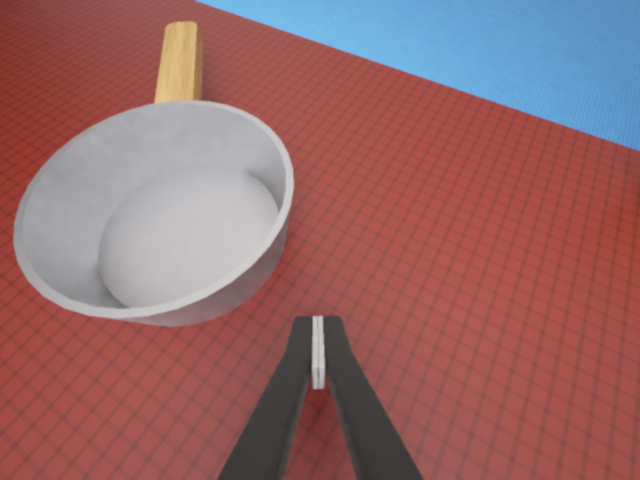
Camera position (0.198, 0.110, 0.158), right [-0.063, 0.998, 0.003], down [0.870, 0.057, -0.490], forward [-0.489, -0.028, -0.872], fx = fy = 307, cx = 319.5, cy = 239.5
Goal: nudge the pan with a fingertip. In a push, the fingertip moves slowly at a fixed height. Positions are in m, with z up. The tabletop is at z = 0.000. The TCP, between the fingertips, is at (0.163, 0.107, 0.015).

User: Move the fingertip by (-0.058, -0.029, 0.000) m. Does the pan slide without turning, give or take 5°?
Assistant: No

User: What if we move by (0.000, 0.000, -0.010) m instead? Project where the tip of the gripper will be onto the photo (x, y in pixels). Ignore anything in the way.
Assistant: (317, 329)

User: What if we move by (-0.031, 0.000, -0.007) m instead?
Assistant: (321, 269)

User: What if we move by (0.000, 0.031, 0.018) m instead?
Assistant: (393, 319)
